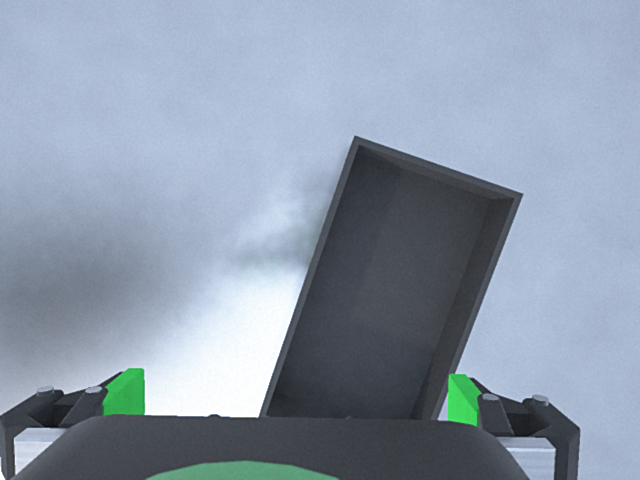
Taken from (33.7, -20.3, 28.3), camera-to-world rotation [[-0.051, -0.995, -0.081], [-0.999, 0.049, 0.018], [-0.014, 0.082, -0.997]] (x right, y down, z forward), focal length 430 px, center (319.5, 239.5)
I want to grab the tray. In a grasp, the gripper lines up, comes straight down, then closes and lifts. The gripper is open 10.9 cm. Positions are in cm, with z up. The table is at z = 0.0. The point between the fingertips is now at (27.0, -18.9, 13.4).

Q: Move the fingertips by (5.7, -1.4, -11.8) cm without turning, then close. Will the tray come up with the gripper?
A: Yes.

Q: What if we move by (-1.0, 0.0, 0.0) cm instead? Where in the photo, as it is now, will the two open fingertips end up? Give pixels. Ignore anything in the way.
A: (147, 417) and (448, 423)

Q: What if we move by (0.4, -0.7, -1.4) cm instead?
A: (176, 364) and (454, 369)

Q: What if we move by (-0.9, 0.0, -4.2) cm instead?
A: (185, 371) and (422, 375)
